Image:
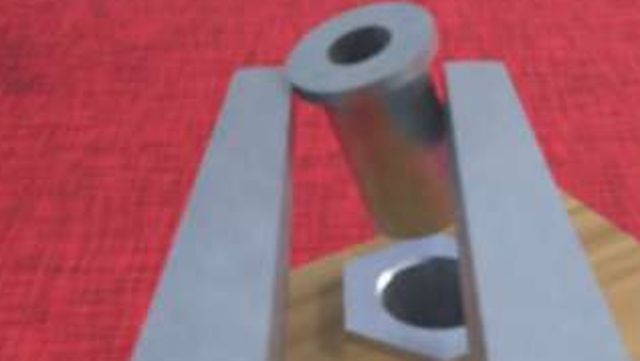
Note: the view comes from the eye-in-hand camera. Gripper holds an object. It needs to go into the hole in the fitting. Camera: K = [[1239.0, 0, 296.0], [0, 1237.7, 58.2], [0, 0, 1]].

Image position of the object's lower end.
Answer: (421, 204)
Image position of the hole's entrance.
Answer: (437, 291)
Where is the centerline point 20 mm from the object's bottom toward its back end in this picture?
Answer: (367, 68)
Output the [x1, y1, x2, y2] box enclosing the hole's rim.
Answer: [380, 258, 494, 327]
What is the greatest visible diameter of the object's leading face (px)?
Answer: 107 px
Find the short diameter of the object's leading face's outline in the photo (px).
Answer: 64 px
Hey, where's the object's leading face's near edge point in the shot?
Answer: (423, 238)
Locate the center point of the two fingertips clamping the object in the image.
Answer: (368, 87)
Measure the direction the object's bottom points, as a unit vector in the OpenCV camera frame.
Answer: [0.34, 0.81, 0.47]
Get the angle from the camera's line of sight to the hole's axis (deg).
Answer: 53 degrees
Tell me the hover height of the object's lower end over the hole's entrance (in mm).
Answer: 12.8 mm
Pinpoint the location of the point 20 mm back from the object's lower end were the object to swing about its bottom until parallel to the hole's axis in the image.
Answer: (416, 52)
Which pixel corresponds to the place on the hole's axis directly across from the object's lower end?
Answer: (435, 203)
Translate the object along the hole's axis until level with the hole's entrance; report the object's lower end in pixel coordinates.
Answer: (423, 292)
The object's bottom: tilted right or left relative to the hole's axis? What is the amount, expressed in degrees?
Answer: Right, 16 degrees
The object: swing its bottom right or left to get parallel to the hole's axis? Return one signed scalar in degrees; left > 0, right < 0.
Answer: 16
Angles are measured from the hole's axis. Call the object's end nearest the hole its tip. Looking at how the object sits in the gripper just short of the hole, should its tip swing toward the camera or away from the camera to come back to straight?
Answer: Its tip should swing 6° toward the camera.
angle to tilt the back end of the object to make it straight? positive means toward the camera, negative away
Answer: -6°
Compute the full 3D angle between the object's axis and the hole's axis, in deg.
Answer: 17 degrees
